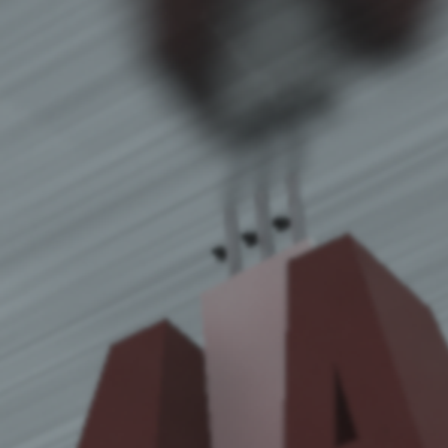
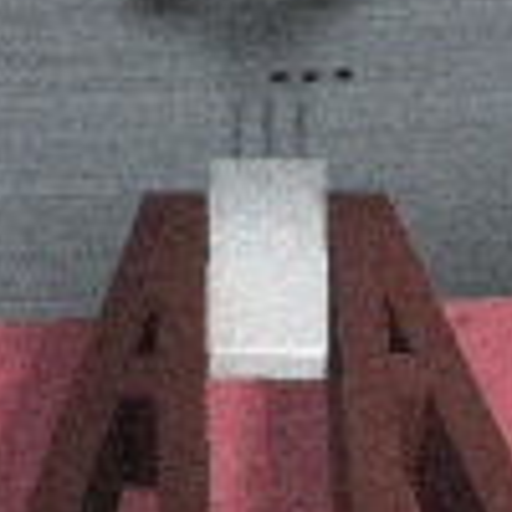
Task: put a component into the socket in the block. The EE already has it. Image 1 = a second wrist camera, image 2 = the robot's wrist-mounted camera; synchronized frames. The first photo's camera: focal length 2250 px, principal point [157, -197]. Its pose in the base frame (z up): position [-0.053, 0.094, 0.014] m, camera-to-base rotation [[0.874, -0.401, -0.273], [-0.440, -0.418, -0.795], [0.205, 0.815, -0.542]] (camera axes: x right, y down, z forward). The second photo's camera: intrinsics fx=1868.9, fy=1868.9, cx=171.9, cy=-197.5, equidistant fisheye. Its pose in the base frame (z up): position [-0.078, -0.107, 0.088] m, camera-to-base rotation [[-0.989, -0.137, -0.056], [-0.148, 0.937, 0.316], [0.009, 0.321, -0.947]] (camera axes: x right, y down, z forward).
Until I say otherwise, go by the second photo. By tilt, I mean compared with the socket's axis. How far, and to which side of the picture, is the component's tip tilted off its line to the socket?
3° to the right
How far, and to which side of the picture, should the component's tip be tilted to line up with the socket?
3° to the left
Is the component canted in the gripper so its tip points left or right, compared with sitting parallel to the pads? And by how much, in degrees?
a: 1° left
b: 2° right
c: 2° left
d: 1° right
b
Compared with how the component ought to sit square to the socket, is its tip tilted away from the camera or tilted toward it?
Away from the camera
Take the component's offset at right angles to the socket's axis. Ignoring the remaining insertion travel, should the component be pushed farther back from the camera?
No.
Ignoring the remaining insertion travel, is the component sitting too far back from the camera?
Yes.
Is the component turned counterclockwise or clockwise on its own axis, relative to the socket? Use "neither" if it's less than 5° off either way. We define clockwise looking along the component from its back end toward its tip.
neither
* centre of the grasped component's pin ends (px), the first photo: [261, 195]
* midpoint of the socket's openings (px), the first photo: [251, 239]
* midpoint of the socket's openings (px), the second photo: [310, 77]
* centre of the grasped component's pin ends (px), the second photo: [268, 108]
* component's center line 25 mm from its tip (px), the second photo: [265, 363]
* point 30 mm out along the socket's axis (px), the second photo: [340, 416]
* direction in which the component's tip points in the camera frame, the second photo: [0.04, -0.61, 0.79]
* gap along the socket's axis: 0.000 m
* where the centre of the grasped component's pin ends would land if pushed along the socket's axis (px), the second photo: [267, 104]
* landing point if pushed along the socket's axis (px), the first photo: [261, 191]
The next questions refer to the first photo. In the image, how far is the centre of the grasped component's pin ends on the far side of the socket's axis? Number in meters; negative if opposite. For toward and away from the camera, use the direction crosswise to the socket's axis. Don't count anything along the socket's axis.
-0.005
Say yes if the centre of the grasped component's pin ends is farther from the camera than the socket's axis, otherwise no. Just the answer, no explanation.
no
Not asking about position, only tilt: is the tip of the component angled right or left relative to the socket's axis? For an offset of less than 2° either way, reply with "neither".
left
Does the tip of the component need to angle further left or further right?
Further right
